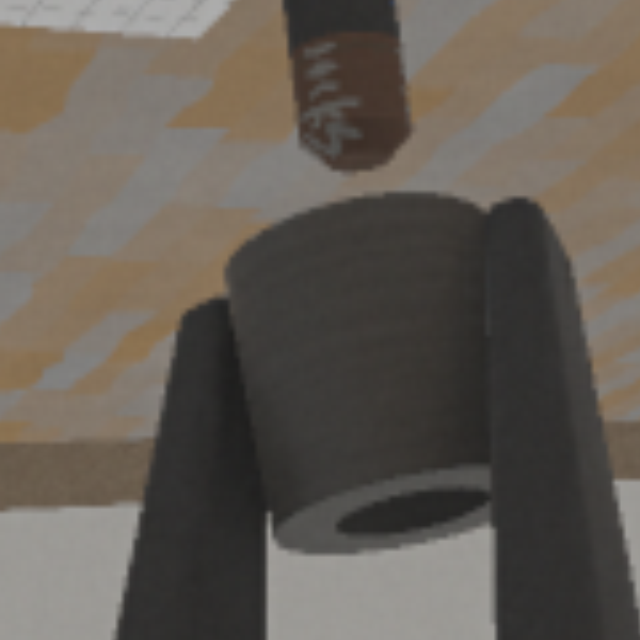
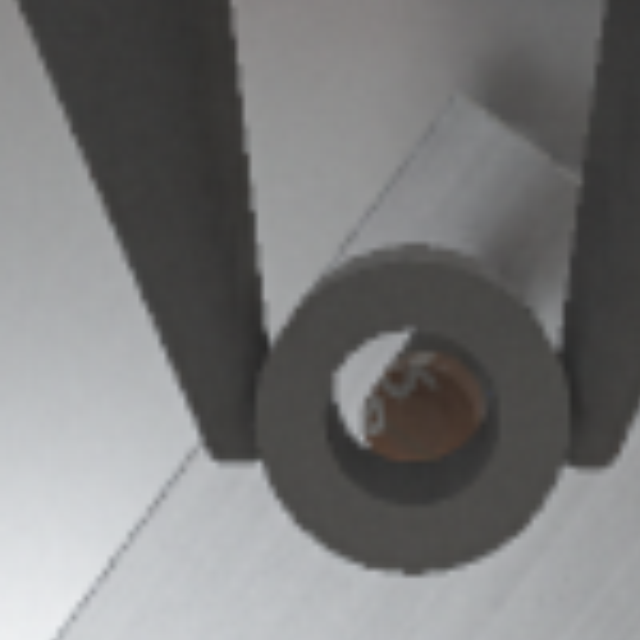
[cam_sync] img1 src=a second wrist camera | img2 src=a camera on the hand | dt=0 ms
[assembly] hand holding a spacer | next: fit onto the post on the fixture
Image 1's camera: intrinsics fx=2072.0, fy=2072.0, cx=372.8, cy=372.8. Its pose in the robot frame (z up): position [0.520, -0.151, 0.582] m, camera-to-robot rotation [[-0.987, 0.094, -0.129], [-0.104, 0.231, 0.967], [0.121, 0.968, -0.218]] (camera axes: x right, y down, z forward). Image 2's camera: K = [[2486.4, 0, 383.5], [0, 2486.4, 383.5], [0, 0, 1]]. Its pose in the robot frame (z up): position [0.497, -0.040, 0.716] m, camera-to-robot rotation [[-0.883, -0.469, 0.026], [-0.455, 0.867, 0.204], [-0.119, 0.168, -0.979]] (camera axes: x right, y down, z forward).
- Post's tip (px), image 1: x=359, y=161
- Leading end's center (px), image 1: x=357, y=249
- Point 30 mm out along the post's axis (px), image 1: x=407, y=544
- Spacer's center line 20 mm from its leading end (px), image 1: x=411, y=505
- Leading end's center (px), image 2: x=412, y=384
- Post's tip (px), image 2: x=415, y=427
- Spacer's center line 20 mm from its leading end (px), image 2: x=412, y=417
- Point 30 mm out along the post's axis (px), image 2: x=366, y=514
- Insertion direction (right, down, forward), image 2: [0.12, -0.17, 0.98]
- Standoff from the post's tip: 8.3 mm
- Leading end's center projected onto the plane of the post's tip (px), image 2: x=424, y=365
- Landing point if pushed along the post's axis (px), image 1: x=344, y=143
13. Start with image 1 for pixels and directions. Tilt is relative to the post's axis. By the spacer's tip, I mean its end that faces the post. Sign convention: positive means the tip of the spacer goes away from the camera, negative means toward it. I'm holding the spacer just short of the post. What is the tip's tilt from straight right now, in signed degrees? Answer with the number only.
5
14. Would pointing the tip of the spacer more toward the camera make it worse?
No
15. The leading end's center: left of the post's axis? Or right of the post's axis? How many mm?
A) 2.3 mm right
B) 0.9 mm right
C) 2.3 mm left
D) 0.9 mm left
D
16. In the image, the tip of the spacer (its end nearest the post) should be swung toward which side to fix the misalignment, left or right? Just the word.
right
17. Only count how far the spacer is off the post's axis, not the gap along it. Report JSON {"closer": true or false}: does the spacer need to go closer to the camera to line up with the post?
{"closer": false}
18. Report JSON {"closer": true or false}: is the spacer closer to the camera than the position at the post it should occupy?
{"closer": true}
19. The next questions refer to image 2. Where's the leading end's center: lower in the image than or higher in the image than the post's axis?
Higher
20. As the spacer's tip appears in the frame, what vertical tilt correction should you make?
Tip tilted up
